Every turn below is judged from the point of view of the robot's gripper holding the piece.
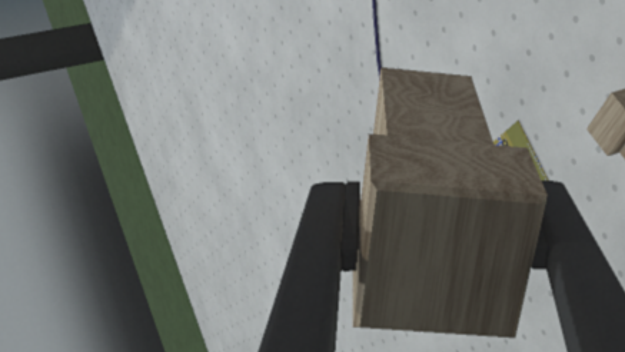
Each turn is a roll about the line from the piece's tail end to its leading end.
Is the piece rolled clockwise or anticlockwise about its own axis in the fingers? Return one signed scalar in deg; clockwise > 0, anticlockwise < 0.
7
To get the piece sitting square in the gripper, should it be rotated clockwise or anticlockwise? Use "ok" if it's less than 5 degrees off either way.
Anticlockwise
